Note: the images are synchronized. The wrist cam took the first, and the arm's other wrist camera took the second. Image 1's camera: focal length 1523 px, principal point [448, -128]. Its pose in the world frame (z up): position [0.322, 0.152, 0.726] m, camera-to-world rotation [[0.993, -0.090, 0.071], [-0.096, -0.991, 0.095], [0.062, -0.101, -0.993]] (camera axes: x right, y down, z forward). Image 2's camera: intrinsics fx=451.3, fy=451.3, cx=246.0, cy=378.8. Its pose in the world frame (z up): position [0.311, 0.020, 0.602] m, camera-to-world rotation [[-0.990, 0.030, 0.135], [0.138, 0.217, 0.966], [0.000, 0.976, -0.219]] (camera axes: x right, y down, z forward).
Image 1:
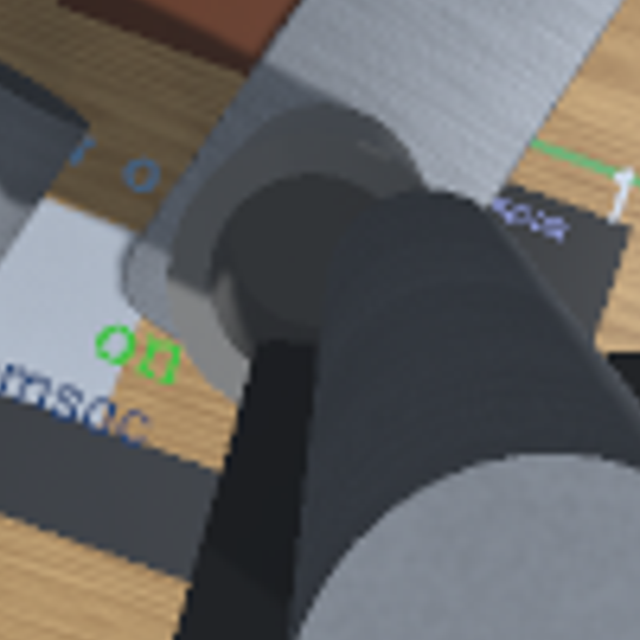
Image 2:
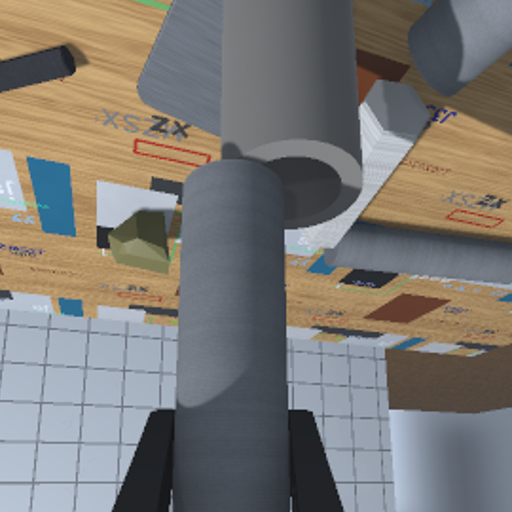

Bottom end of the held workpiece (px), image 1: [426, 290]
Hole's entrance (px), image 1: [311, 276]
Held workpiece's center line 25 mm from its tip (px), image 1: [437, 330]
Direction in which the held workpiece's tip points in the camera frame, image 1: [-0.06, 0.10, 0.99]
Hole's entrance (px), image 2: [290, 191]
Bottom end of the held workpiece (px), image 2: [233, 193]
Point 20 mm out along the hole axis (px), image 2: [292, 264]
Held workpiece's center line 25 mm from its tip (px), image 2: [232, 287]
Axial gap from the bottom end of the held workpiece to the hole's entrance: 1.4 mm
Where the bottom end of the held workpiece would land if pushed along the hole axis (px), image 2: [233, 188]
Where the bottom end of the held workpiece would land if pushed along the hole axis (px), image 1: [426, 288]

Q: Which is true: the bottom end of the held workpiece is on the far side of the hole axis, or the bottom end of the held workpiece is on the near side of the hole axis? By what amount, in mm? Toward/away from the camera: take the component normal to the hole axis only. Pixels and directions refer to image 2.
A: Near side, 1.6 mm

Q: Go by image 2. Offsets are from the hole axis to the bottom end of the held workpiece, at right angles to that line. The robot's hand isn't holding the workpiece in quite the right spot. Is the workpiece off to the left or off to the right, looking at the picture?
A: It's off to the left.

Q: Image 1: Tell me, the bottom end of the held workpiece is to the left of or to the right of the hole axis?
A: Right
